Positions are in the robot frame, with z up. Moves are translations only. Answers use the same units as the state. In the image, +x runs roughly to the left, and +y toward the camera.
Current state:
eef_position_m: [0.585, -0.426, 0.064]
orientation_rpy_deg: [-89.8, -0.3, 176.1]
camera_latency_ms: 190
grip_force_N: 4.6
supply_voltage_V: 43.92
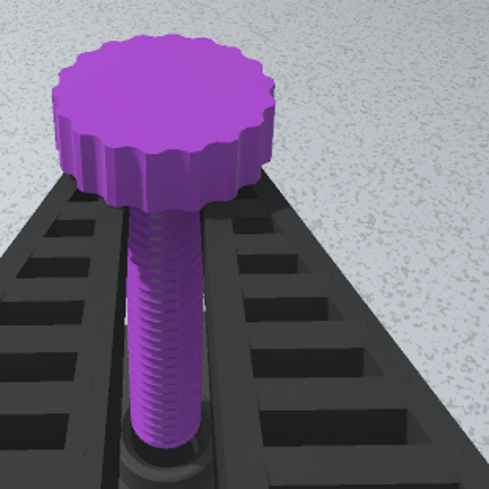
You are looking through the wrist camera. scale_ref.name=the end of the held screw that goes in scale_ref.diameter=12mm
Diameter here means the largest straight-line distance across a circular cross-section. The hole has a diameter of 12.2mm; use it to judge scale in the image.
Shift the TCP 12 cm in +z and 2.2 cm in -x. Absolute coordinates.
[0.563, -0.426, 0.184]

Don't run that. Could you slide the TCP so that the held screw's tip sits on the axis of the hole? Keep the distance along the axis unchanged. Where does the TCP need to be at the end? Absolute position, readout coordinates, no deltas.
[0.585, -0.426, 0.064]
